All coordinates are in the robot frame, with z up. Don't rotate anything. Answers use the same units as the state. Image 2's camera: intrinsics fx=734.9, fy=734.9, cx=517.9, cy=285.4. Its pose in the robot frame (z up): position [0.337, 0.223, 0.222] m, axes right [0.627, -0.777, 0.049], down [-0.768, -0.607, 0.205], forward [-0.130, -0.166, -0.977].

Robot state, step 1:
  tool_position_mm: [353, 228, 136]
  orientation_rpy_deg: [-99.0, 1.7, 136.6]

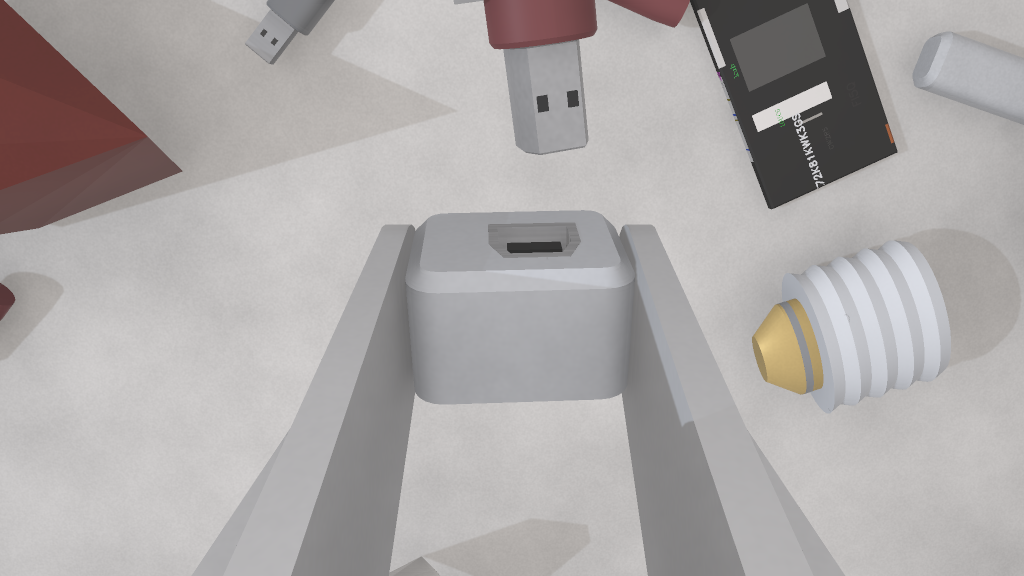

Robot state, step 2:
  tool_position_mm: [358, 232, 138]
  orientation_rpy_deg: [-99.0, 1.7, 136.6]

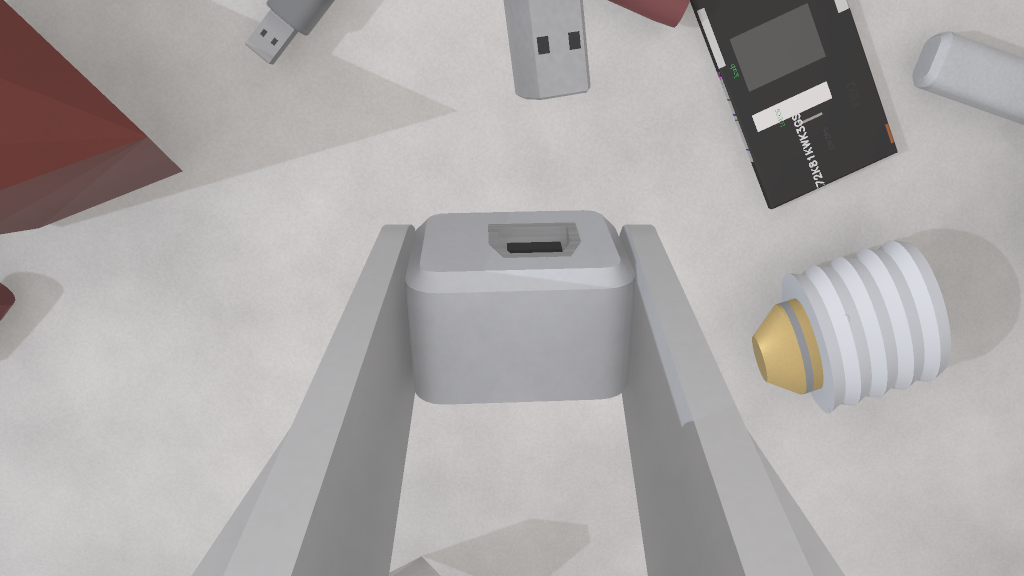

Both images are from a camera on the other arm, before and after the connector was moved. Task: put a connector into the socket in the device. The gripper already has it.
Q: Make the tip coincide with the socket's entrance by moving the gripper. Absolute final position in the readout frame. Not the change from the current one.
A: [343, 224, 140]
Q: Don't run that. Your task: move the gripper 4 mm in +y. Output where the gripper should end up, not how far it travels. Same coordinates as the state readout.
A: [358, 236, 138]
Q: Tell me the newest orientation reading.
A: [-99.0, 1.7, 136.6]
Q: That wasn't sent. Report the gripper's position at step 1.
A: [353, 228, 136]
